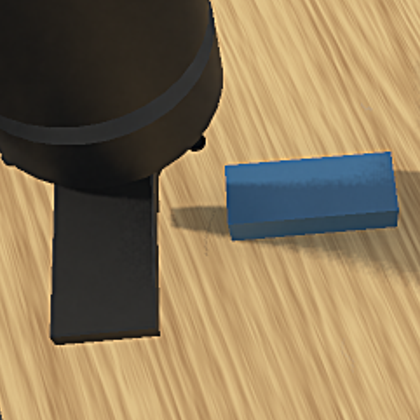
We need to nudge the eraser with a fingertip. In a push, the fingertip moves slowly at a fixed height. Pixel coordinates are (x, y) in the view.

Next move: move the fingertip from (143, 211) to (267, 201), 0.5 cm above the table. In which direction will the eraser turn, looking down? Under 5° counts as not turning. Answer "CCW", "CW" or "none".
none
